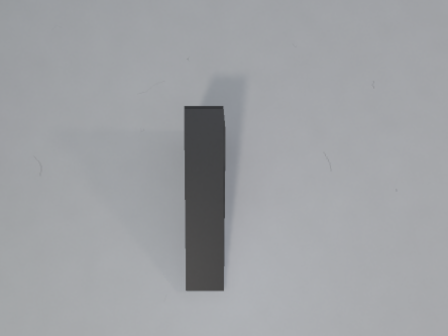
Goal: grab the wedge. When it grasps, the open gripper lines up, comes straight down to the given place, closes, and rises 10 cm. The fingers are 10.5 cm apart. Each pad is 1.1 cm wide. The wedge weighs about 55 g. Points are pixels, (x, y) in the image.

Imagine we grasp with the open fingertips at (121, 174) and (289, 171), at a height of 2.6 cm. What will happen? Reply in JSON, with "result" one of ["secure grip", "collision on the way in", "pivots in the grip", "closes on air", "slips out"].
{"result": "secure grip"}
